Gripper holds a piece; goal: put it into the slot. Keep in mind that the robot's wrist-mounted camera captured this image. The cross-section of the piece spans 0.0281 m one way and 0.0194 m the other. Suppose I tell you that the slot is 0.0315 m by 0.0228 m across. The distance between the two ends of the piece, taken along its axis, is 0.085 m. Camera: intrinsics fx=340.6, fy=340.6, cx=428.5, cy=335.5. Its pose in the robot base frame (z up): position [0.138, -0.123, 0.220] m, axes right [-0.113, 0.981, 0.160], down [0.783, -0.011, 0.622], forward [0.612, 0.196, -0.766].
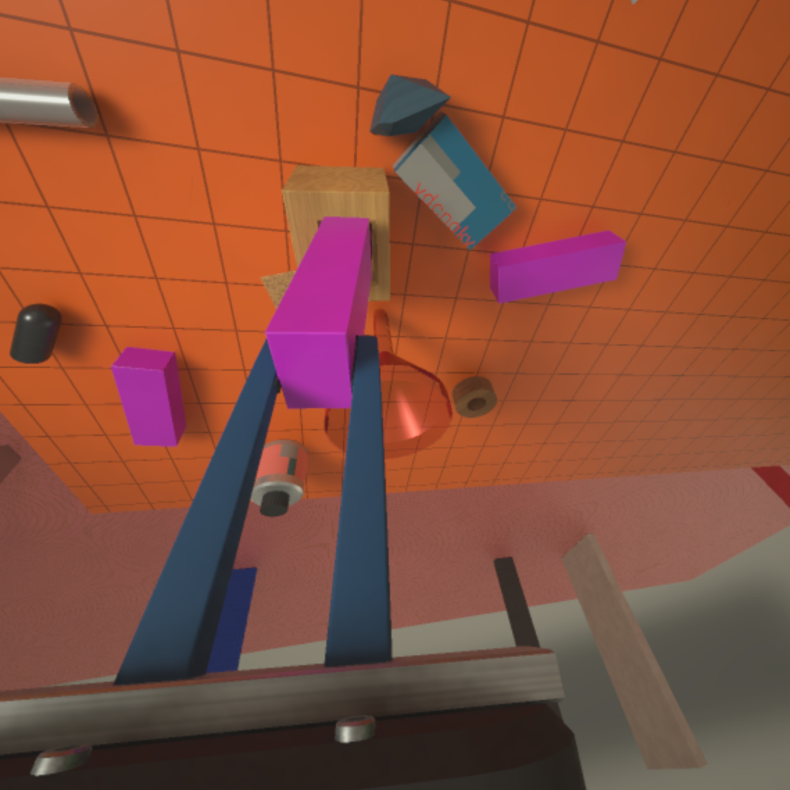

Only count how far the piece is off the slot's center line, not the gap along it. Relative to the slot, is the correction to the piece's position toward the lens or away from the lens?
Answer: Away from the lens
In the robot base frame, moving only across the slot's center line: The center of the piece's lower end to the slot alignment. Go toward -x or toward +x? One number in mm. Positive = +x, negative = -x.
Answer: 7
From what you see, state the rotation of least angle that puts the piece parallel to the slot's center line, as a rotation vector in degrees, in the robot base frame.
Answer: [-5, 1, 0]
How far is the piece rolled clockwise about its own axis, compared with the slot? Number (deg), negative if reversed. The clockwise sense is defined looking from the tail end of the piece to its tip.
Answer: 0
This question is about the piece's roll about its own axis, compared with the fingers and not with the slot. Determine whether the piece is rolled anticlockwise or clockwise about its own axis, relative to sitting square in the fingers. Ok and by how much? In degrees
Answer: 0 degrees
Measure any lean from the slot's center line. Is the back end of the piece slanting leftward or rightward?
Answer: It slants leftward.
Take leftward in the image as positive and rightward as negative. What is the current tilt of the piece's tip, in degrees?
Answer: -5°
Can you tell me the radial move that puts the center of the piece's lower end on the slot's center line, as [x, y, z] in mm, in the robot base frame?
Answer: [7.2, 0.0, 0.0]
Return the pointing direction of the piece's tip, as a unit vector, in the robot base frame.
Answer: [0.01, 0.09, -1.00]
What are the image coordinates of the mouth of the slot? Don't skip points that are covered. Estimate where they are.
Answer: x=350, y=255
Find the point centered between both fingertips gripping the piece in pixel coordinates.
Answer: x=324, y=338
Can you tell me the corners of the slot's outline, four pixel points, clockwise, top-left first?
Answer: x=322, y=224, x=372, y=224, x=374, y=282, x=330, y=284
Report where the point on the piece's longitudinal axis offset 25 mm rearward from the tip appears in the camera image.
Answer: x=342, y=271
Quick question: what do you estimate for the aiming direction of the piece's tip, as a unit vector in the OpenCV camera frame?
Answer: [-0.07, -0.61, 0.79]
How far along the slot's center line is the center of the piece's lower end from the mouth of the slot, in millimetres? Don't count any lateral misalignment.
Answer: 6 mm
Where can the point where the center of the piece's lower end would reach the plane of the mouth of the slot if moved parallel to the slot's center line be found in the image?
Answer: x=349, y=241
